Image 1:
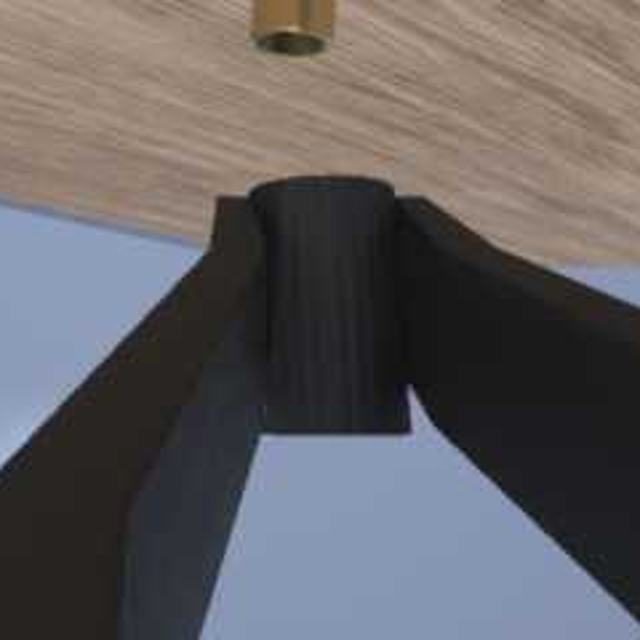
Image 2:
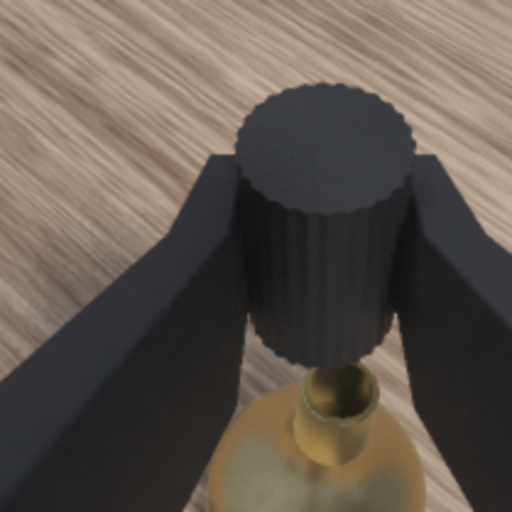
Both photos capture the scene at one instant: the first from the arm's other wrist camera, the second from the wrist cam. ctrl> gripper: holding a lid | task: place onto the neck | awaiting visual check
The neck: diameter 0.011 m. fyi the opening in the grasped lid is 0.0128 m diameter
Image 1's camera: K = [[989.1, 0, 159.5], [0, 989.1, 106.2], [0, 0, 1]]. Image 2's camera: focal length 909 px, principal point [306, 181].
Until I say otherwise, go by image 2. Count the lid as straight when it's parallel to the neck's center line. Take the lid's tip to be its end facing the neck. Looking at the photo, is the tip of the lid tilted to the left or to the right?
To the right.
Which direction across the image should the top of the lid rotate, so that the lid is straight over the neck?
Right
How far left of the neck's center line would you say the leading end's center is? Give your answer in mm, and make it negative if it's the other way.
5
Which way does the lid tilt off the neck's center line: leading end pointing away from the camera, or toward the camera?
away
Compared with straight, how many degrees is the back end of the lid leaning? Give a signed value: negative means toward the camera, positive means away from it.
-3°
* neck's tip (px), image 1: [291, 44]
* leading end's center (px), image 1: [319, 192]
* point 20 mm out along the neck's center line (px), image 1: [281, 194]
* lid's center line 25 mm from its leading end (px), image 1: [330, 399]
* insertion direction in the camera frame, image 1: [0.10, -0.96, 0.26]
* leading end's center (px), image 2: [321, 304]
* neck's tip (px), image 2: [340, 388]
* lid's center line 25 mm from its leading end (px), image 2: [324, 170]
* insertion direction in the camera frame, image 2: [-0.10, 0.68, 0.72]
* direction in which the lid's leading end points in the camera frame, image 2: [0.00, 0.66, 0.75]
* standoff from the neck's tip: 19 mm
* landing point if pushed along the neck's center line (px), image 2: [306, 385]
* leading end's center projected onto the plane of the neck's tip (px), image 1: [328, 48]
